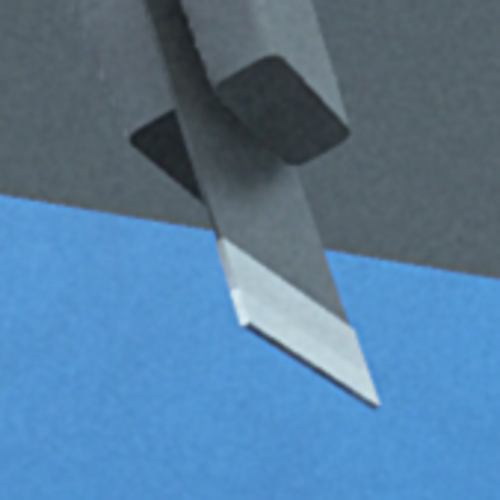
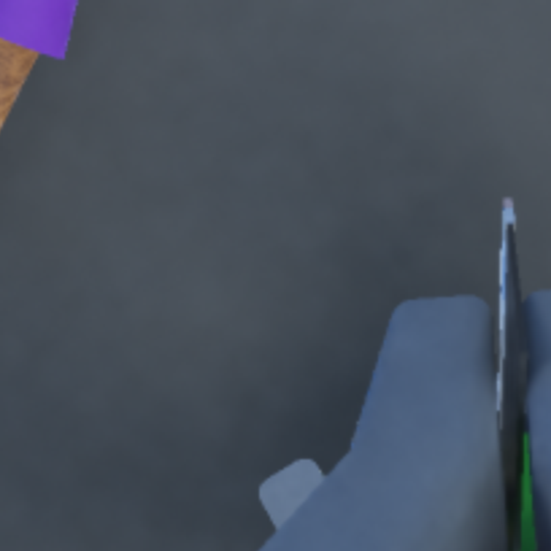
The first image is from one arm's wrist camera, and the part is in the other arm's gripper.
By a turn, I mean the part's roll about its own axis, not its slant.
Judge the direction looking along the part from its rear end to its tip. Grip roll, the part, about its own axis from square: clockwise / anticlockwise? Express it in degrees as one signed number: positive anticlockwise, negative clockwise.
-5
